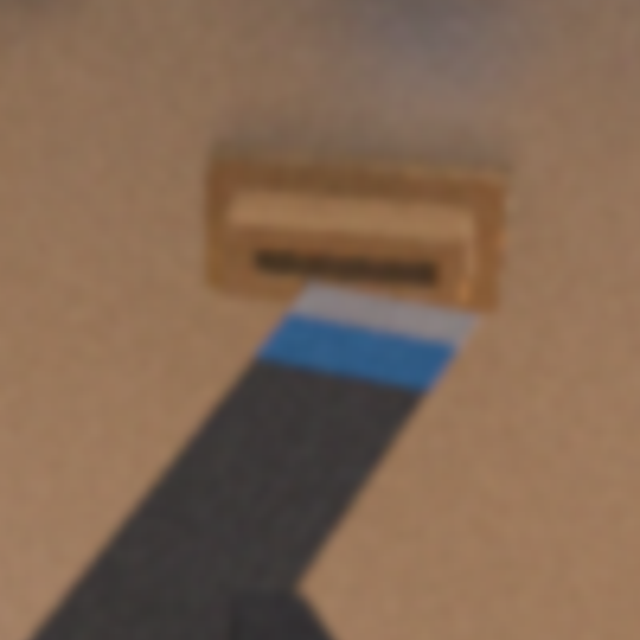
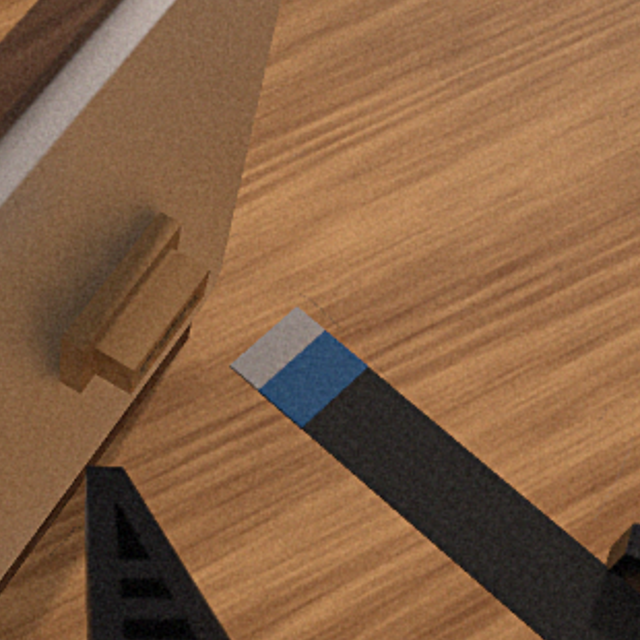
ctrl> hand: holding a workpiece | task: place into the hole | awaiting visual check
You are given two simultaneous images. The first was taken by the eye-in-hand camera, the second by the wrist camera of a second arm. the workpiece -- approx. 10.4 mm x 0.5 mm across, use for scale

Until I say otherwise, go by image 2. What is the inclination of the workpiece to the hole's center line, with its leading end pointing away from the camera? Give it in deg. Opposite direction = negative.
6
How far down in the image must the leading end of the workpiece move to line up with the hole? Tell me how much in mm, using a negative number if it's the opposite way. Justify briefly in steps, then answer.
Leading end at (263, 336), hole at (170, 331)
Gap along the axis ≈ 9.0 mm
Pushed straight in, it lands at (191, 295)
Its miss has a component of 41.8 px up in the image
Scale that way ≈ 9.42 px/mm
Offset = 41.8 / 9.42 = 4.4 mm
Answer: 4.4
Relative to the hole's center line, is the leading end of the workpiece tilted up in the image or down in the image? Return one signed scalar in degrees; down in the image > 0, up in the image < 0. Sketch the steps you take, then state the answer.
Leading end at (263, 336)
30 mm back along its center line: (487, 527)
If it were straight, that would be at (521, 482)
The difference has a component of 55.8 px down in the image
At about 10.11 px/mm, that's 55.8 / 10.11 = 5.5 mm
Its tail end leans asin(5.5 / 30) = 11° that way, so its leading end points up in the image
Answer: -11
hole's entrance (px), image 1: (344, 270)
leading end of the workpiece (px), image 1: (392, 303)
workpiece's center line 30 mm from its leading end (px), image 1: (215, 545)
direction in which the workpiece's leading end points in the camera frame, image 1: [0.38, -0.47, 0.80]
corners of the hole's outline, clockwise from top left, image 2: (199, 289), (197, 298), (140, 374), (142, 366)
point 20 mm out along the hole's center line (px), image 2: (333, 425)
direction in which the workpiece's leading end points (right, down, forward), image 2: [-0.70, -0.65, 0.31]
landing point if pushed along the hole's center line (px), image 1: (406, 240)
